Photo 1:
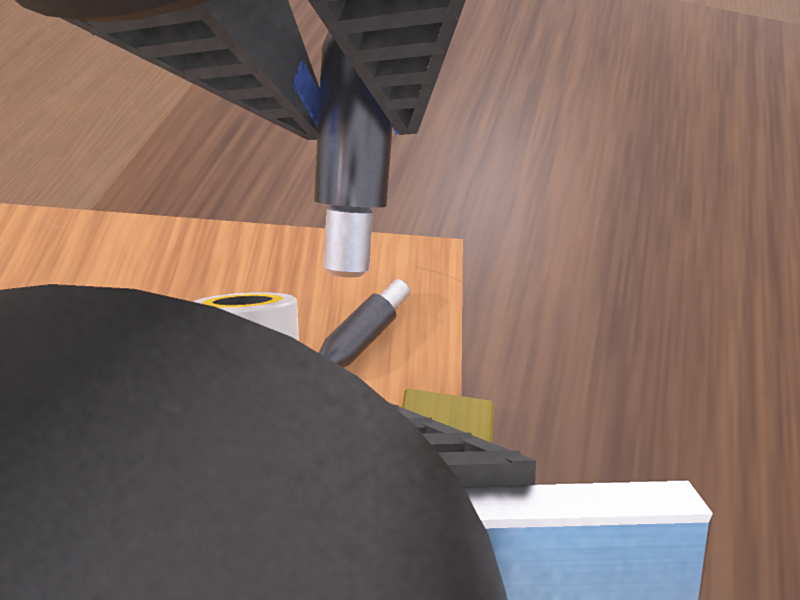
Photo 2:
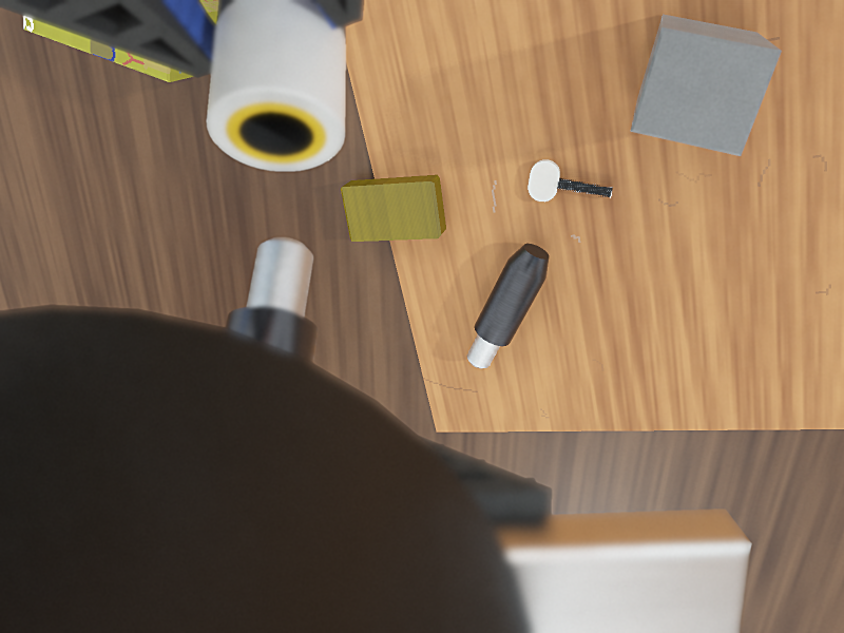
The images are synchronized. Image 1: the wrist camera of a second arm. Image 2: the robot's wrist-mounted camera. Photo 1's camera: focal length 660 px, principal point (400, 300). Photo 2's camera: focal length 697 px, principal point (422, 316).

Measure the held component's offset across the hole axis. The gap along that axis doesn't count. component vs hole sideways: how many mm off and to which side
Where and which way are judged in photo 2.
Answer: 2.2 mm, right
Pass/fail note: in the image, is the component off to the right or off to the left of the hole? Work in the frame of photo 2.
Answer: Off to the right
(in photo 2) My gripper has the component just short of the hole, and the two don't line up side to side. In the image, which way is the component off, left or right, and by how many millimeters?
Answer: Right, 2.2 mm
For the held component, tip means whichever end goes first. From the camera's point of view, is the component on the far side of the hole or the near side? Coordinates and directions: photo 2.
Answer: The far side
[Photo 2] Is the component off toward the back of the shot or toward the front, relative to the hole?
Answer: Toward the back
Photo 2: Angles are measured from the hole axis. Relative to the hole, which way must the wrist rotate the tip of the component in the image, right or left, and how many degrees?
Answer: Left, 7 degrees
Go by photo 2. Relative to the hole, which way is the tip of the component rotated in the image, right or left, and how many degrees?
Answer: Right, 7 degrees
